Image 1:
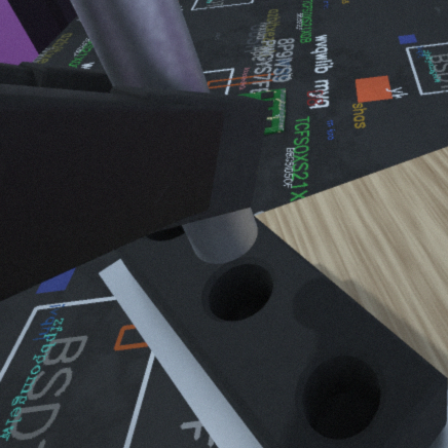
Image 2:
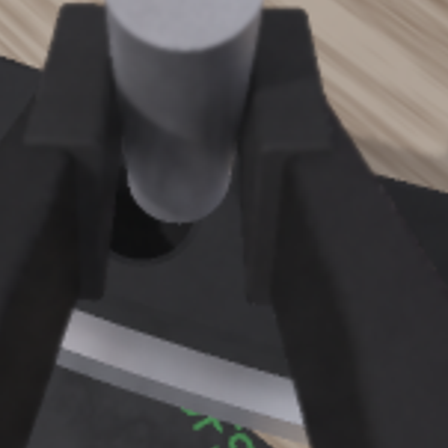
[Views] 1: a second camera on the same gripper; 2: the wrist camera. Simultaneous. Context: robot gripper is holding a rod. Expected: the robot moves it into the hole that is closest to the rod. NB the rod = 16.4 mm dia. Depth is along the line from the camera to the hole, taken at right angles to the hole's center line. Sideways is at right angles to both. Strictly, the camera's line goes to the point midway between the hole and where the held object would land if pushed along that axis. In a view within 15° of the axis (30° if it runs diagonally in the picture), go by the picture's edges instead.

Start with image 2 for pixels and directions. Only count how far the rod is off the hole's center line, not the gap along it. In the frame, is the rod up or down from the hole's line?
It's down from the line in the frame.
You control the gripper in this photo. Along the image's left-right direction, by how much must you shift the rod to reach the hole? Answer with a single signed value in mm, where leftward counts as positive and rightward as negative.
+6.7 mm
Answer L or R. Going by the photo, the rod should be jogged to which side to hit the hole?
L
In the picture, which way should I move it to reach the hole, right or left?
left
